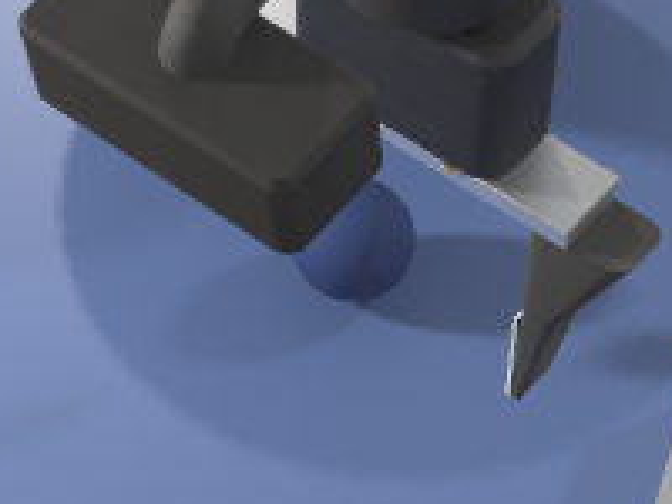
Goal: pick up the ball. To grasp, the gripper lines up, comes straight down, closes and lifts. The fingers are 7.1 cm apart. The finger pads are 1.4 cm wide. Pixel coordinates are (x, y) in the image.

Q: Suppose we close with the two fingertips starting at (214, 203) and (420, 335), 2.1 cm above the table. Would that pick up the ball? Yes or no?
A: No
